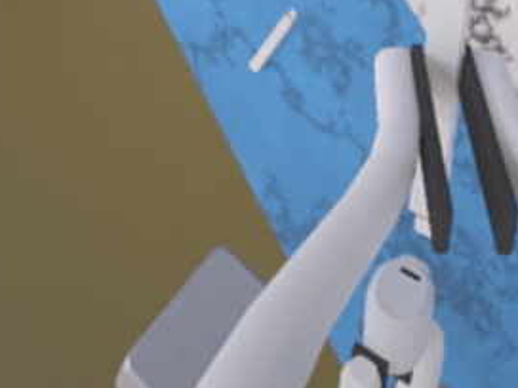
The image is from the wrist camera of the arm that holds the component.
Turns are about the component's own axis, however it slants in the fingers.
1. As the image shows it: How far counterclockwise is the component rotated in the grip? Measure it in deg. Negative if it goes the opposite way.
-31
